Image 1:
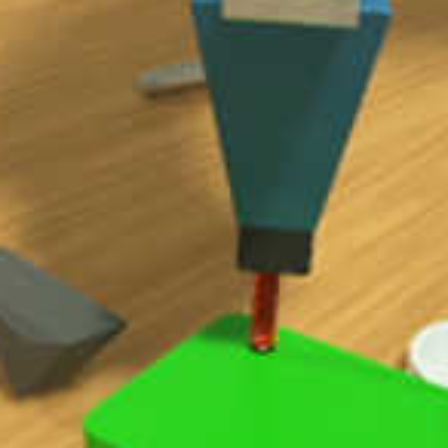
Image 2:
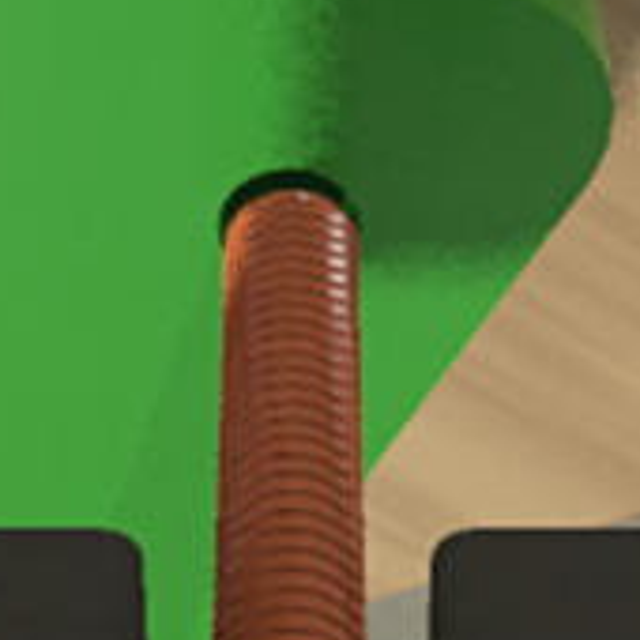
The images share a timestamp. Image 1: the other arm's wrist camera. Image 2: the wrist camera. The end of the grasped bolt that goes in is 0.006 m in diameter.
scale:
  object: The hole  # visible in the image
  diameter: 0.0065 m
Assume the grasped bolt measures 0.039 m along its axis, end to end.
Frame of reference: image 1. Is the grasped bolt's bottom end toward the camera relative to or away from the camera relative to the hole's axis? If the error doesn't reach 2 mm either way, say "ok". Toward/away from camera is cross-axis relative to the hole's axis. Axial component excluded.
ok
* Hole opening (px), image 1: [261, 346]
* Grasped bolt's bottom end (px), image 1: [262, 342]
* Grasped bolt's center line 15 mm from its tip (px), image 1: [266, 285]
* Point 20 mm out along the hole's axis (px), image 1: [267, 270]
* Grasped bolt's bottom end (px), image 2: [292, 242]
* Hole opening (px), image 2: [288, 227]
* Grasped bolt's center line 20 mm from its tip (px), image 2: [289, 538]
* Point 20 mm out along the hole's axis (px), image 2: [287, 519]
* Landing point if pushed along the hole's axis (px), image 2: [292, 228]
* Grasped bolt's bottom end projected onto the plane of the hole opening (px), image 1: [261, 346]
